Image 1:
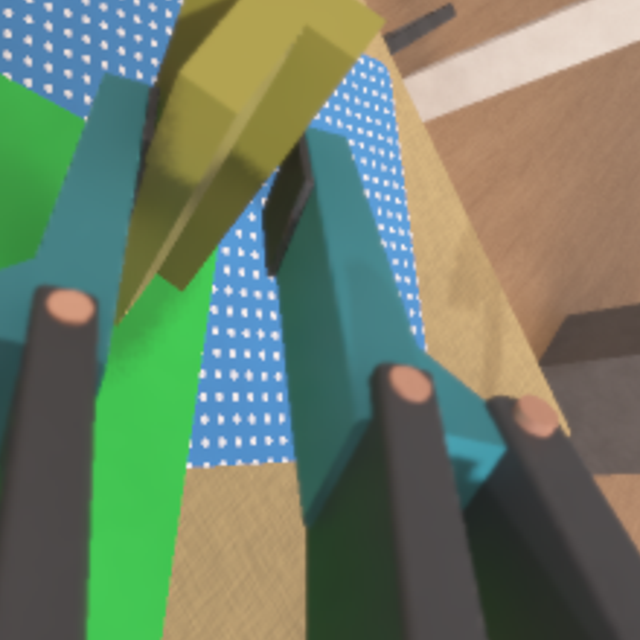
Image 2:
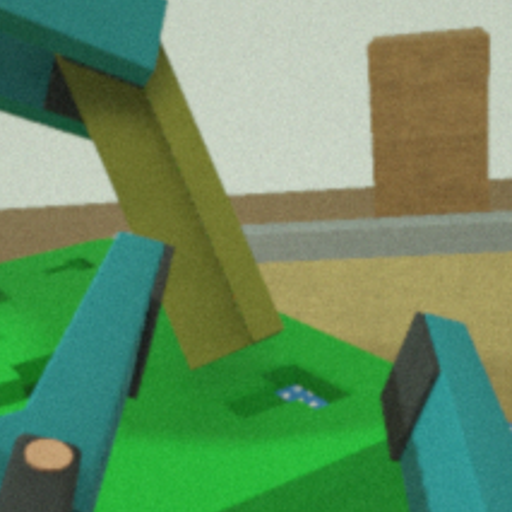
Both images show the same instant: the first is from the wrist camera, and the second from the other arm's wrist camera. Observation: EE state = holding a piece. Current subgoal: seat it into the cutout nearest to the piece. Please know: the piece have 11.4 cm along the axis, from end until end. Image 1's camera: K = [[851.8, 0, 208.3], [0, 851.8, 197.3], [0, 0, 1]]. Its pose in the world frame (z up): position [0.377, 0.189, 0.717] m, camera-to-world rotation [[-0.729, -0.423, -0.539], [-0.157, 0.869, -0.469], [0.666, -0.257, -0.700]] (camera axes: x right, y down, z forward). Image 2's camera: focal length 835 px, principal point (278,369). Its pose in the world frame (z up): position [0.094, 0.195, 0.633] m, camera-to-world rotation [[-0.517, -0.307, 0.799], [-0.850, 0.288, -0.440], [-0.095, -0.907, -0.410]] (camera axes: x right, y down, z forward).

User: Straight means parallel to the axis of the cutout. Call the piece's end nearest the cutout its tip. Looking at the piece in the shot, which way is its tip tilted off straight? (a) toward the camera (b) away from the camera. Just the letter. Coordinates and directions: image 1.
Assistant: b
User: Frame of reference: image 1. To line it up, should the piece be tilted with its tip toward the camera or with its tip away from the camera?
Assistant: Tilt it 26° with its tip toward the camera.
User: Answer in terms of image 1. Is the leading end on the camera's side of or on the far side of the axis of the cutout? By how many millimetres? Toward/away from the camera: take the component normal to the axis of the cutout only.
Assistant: 6.4 mm to the camera's side
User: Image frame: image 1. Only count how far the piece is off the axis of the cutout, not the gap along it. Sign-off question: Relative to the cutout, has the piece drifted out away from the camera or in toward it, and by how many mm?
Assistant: In toward the camera, 6.4 mm
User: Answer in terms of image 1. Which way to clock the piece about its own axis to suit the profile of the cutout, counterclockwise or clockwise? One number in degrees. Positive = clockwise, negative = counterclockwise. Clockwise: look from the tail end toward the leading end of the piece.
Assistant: -24
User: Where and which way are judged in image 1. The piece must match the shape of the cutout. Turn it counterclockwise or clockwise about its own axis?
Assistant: Counterclockwise
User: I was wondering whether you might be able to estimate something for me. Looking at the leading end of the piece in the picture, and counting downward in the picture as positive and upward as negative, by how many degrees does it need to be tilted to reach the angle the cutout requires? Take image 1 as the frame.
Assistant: -13°
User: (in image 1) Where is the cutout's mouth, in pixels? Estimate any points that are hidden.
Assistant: (104,249)
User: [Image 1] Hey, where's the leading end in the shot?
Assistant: (132,276)
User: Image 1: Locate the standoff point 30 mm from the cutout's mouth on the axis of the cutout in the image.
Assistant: (176,222)
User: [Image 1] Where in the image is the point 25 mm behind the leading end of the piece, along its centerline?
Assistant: (148,245)
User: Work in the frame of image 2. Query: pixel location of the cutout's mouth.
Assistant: (278,391)
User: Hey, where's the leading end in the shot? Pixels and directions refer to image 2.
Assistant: (237,350)
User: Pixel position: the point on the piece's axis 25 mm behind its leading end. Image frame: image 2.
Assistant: (197,259)
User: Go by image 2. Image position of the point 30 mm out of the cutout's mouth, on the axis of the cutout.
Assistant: (267,284)
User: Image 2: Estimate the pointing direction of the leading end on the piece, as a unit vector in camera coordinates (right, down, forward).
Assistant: [0.40, 0.92, 0.01]
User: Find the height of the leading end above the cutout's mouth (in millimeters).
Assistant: 15.3
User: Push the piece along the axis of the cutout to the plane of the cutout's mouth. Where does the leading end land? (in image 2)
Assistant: (243,405)
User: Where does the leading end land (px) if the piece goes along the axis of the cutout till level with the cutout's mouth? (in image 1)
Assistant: (96,287)
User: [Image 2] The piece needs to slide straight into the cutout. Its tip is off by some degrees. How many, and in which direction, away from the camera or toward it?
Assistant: 24 degrees, toward the camera.
